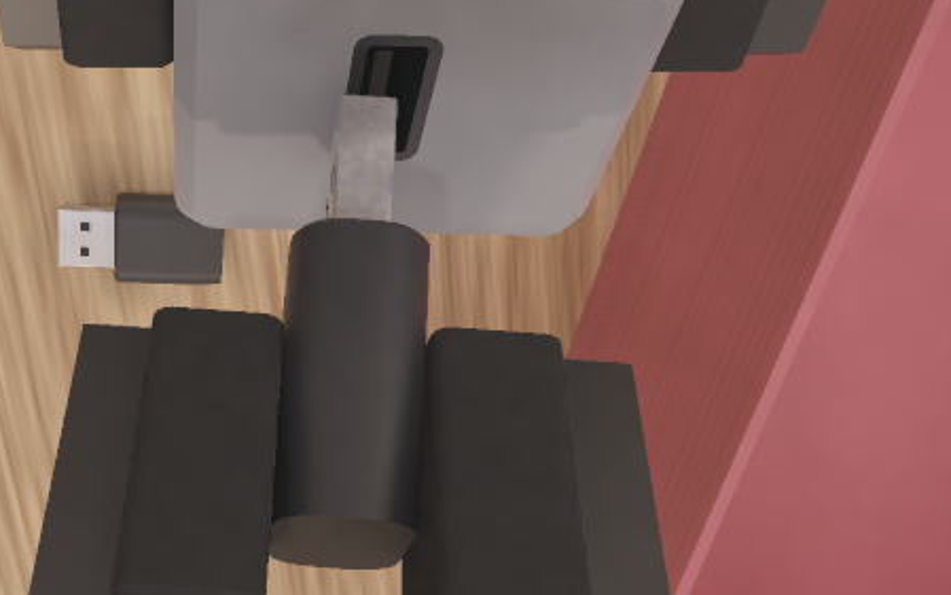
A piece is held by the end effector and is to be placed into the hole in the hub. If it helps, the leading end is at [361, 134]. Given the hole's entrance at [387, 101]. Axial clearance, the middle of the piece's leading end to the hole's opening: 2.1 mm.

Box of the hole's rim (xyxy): [349, 44, 430, 152]
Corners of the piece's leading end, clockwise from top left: [339, 91], [398, 95], [380, 172], [328, 169]
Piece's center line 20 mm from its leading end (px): [348, 363]
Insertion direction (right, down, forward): [0.01, -0.89, 0.46]
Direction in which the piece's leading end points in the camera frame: [0.08, -0.95, 0.29]
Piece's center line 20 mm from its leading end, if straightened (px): [372, 343]
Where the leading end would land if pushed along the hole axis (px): [359, 115]
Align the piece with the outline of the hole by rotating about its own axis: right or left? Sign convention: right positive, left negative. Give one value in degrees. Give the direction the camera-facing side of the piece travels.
2
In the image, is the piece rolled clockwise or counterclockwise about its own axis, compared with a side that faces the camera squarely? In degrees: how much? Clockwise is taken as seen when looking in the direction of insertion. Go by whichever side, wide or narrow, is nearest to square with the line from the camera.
4° clockwise
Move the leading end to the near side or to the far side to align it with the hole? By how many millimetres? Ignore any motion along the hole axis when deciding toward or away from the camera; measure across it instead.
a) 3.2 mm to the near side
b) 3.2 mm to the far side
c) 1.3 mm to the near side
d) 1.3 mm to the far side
c
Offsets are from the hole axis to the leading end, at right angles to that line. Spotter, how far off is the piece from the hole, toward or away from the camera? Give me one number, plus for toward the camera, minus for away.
-1.3 mm
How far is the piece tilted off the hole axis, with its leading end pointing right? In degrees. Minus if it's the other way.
6
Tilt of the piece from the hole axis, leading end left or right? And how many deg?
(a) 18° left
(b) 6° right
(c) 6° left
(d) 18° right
b
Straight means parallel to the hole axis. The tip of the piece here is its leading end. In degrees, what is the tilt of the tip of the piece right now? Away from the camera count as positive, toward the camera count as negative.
-10°
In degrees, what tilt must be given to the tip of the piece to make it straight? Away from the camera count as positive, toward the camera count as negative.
+10°
